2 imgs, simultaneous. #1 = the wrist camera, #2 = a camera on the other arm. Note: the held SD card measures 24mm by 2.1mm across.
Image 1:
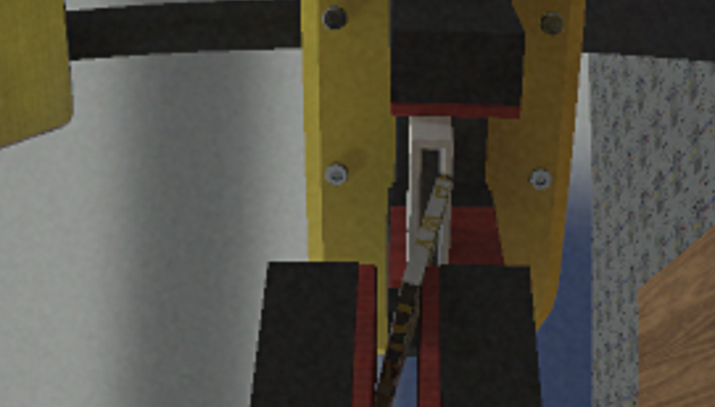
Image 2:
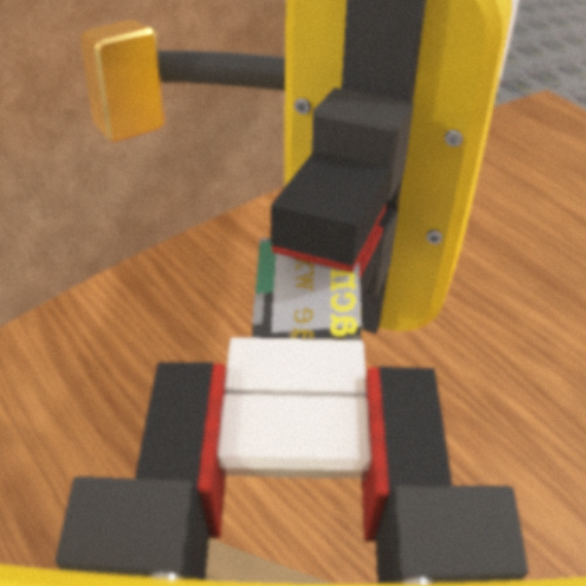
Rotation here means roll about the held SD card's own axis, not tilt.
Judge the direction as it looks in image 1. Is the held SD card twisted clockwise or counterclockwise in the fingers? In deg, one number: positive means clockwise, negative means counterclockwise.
11

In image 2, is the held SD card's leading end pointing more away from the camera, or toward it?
Toward
